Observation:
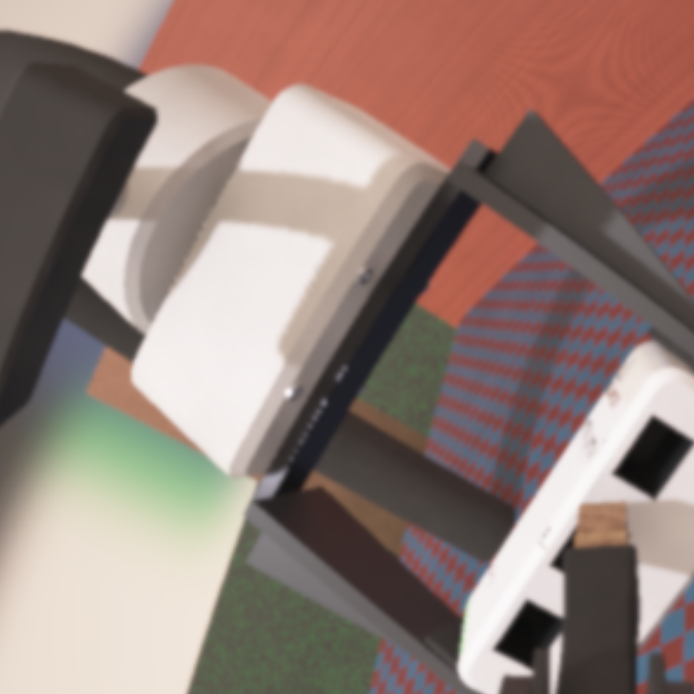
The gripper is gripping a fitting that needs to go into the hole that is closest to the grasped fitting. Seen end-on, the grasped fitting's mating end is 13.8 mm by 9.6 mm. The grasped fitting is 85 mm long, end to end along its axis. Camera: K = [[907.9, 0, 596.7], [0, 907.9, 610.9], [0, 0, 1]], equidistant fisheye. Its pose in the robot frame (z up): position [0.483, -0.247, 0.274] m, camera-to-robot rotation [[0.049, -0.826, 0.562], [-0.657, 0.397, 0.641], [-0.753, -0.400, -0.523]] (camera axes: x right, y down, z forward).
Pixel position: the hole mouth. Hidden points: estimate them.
[589, 550]

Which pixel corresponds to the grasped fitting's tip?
[604, 531]

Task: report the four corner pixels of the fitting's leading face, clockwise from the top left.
[580, 503], [624, 500], [628, 557], [585, 560]

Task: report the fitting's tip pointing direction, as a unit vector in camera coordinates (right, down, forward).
[0.02, -0.51, 0.86]

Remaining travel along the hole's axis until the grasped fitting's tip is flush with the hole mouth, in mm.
6 mm

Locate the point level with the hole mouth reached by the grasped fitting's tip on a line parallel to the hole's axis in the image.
[602, 520]

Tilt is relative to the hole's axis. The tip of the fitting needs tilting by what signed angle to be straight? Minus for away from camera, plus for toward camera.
-2°

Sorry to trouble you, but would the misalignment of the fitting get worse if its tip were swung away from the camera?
No

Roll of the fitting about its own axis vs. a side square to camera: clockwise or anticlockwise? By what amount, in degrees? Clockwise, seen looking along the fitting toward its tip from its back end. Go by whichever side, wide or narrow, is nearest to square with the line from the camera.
6° anticlockwise

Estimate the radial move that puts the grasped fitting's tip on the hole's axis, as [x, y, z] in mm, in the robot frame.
[-3.5, 6.3, -1.9]

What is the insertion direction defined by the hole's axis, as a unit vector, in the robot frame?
[0.88, 0.42, -0.23]

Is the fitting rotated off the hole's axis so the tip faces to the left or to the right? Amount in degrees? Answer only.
6° right

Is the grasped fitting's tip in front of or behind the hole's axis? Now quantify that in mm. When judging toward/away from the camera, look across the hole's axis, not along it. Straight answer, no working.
6 mm in front

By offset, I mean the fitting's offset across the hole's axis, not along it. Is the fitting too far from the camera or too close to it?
Too close to the camera, by 6 mm.

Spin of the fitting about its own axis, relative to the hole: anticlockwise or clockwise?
Anticlockwise

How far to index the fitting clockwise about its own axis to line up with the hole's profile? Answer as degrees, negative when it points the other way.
+38

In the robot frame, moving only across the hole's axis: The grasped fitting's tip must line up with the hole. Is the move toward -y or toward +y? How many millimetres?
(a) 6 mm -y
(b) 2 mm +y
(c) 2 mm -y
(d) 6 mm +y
d
